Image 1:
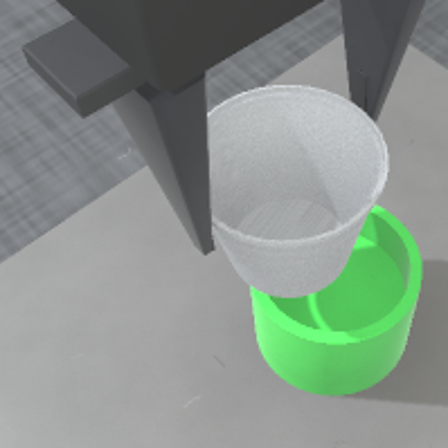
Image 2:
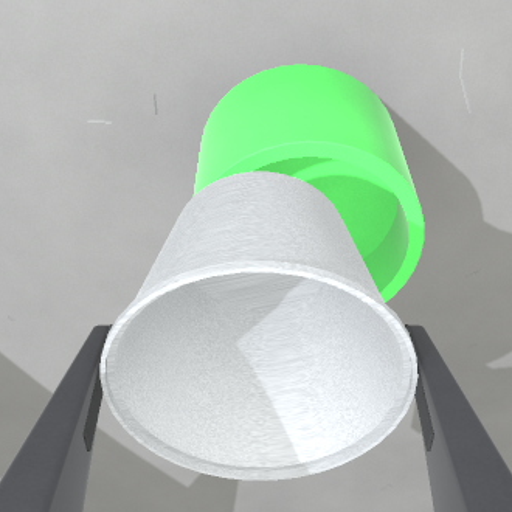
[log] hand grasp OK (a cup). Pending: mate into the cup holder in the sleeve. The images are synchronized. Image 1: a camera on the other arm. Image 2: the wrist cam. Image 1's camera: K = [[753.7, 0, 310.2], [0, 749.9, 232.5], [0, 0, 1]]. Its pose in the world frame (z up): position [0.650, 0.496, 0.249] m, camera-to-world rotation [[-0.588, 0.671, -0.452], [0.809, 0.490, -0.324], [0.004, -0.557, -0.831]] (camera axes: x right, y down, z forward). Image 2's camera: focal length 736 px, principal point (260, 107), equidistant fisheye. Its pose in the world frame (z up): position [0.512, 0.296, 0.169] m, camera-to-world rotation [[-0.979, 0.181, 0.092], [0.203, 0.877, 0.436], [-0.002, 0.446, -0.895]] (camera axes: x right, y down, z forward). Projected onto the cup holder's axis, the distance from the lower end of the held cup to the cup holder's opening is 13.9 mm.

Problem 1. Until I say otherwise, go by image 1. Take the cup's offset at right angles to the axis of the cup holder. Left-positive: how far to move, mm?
-16.7 mm
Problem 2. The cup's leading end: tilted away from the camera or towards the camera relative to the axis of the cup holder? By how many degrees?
0°
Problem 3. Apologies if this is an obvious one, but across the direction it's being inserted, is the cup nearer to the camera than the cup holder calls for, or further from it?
nearer
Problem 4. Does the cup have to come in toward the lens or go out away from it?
out
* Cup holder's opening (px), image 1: (335, 264)
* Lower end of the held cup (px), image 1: (289, 245)
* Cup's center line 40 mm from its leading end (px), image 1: (286, 176)
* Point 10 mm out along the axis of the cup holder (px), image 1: (336, 249)
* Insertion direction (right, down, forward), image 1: [0.00, 0.56, 0.83]
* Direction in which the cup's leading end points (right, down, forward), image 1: [0.01, 0.56, 0.83]
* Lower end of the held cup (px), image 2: (259, 245)
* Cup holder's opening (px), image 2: (307, 245)
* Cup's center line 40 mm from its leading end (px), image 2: (258, 359)
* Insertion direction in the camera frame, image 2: [0.00, -0.45, 0.90]
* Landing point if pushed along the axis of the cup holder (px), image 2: (260, 213)
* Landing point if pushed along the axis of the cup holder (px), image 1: (290, 265)
